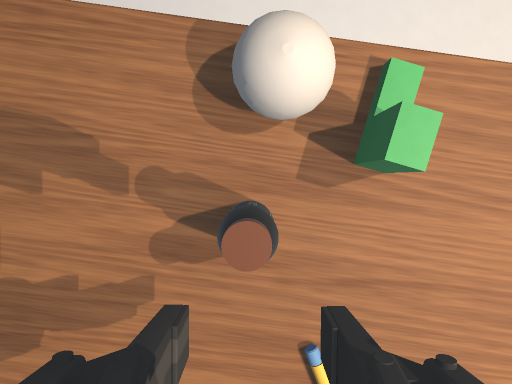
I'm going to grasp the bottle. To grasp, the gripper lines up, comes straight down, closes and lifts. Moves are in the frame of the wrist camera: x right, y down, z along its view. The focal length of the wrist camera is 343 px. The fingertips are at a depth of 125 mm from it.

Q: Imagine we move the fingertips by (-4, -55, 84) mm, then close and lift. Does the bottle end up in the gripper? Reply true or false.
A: false
